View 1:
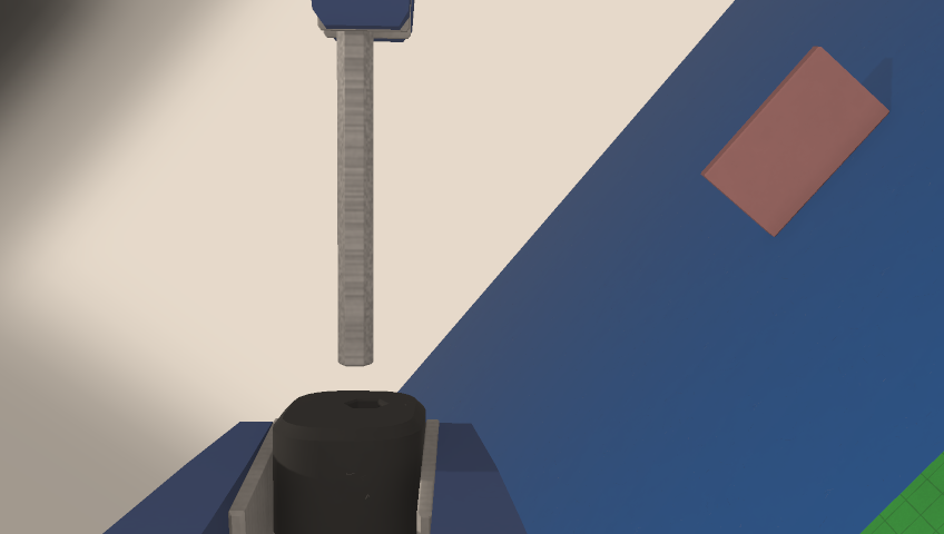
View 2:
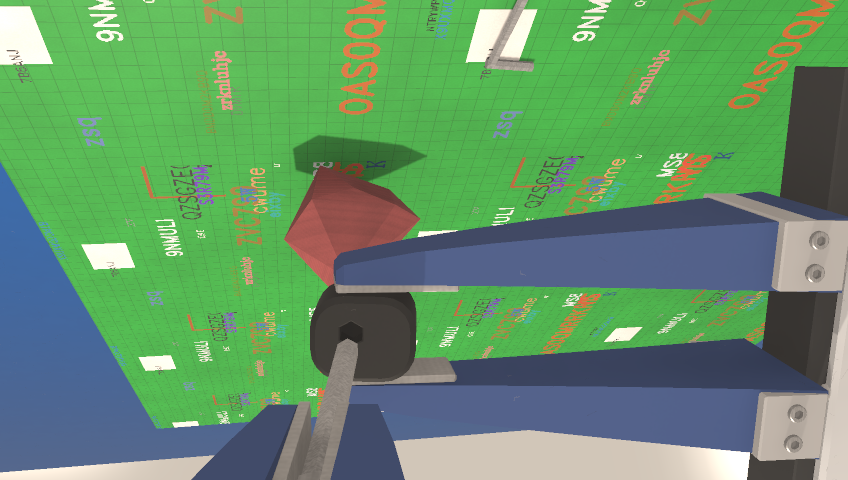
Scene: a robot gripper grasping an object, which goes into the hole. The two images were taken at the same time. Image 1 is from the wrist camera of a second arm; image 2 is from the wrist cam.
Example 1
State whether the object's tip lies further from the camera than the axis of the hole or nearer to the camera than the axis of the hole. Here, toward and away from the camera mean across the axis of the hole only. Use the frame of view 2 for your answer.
further

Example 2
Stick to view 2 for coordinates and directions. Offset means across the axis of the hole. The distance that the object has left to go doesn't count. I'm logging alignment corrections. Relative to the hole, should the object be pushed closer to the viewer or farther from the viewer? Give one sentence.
It should be pushed closer to the viewer.

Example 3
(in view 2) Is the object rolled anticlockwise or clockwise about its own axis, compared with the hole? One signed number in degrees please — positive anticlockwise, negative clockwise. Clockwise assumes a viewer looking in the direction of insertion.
2.4
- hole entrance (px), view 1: (366, 403)
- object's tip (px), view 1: (355, 364)
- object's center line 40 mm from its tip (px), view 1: (355, 90)
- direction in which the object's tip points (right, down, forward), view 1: [-0.01, 1.00, 0.09]
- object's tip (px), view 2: (347, 348)
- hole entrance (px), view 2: (350, 334)
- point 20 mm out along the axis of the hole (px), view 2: (343, 364)
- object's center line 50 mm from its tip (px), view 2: (324, 448)
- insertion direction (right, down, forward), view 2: [-0.01, -0.21, 0.98]
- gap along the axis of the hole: 6 mm
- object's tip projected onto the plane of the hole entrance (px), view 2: (349, 340)
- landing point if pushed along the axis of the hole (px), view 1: (355, 402)
